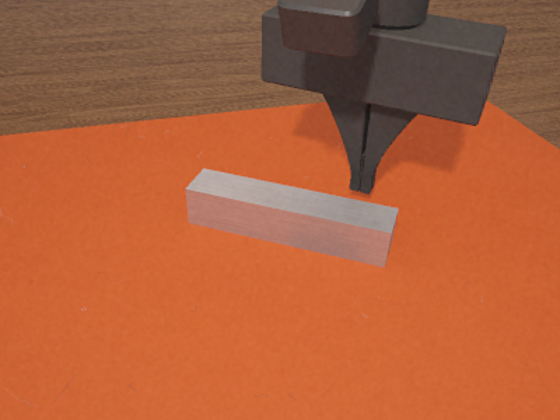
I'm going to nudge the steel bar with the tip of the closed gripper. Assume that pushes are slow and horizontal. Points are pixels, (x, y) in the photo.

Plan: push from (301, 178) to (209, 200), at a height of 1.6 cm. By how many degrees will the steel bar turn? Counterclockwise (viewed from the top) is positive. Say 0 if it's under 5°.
18
